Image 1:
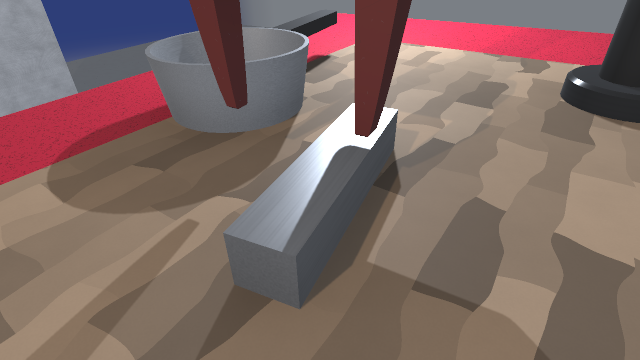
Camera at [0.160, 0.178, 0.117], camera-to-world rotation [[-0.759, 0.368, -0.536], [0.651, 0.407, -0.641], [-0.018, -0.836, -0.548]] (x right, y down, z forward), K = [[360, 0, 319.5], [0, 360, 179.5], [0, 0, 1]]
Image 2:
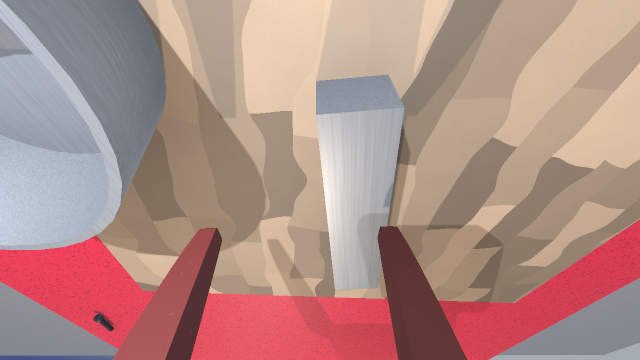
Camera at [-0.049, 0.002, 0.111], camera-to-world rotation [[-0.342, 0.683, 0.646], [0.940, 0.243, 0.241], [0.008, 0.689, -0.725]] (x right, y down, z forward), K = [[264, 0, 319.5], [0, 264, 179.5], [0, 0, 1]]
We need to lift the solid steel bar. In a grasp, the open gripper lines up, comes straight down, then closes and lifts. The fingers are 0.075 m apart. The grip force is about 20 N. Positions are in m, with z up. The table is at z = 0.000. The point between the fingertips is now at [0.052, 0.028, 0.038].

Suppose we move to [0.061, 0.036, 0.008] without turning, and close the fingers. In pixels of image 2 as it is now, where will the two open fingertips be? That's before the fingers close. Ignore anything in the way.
[244, 202] and [374, 200]

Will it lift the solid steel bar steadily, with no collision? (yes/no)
no

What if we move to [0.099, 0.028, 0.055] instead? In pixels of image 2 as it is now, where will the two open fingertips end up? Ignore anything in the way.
[202, 308] and [341, 307]

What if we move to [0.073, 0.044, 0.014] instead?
[253, 225] and [377, 224]

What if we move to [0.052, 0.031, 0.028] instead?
[230, 218] and [380, 216]

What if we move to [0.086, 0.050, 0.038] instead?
[253, 273] and [383, 272]
